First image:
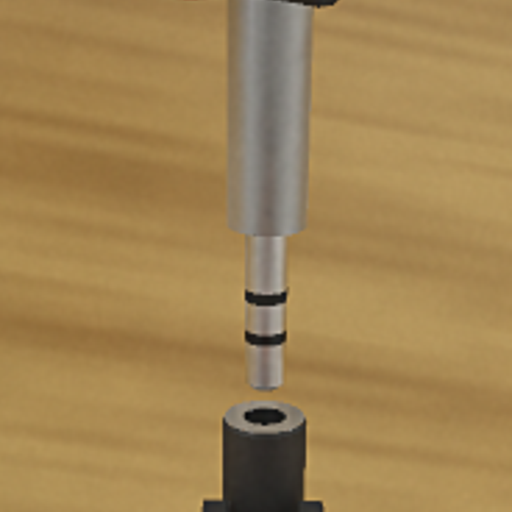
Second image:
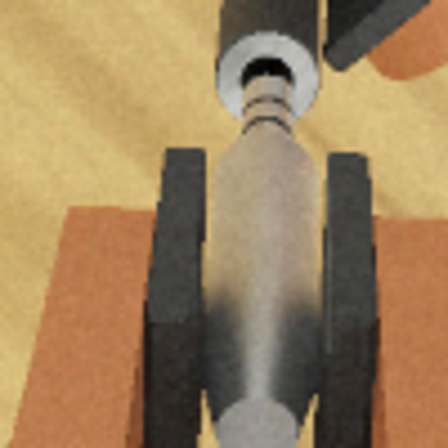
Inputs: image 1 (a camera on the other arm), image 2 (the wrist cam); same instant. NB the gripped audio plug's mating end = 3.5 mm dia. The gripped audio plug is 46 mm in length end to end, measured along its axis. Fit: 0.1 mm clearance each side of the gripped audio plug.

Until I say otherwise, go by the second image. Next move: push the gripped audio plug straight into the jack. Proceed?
Yes. It's lined up and straight, so push it straight in.
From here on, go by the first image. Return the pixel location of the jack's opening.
(264, 416)
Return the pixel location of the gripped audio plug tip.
(264, 385)
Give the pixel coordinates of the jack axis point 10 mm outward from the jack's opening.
(266, 306)
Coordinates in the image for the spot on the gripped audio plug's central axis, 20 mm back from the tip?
(268, 149)
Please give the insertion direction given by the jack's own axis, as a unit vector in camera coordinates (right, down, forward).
[-0.02, 0.86, 0.51]
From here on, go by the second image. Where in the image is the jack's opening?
(267, 80)
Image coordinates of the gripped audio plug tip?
(268, 96)
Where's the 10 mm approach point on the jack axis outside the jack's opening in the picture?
(265, 137)
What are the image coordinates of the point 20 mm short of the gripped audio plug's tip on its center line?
(264, 220)
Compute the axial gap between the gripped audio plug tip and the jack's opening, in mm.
3
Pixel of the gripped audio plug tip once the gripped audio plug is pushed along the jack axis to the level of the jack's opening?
(269, 79)
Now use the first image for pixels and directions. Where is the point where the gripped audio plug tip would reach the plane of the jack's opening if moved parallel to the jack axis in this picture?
(264, 417)
